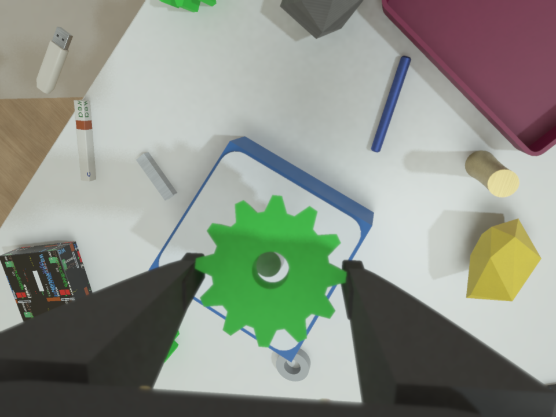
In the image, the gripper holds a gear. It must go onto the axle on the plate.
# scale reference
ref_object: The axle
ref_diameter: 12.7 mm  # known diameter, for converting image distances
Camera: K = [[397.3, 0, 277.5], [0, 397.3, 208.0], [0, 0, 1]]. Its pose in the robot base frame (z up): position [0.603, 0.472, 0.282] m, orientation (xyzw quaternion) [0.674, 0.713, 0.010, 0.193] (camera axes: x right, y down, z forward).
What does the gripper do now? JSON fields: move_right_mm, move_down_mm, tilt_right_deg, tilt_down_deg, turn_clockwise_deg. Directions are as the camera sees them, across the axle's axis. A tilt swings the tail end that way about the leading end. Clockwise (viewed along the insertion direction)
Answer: {"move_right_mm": -3.1, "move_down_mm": -0.2, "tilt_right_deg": -1, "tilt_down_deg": -2, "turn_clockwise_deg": 0}

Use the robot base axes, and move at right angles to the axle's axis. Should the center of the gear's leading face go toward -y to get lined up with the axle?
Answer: Yes

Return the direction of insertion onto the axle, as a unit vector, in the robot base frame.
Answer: [0.39, -0.20, -0.90]

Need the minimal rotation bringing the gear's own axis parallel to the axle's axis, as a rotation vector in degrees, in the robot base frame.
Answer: [1, -2, 1]

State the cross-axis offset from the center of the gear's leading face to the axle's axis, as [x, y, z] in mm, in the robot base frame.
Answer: [0.0, -3.1, 0.6]
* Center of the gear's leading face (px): (272, 265)
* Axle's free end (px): (268, 264)
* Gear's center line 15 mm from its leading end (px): (271, 268)
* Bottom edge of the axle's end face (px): (268, 277)
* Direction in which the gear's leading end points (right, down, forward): [0.02, 0.06, 1.00]
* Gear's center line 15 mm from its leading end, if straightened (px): (270, 267)
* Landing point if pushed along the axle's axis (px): (274, 264)
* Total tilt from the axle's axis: 2°
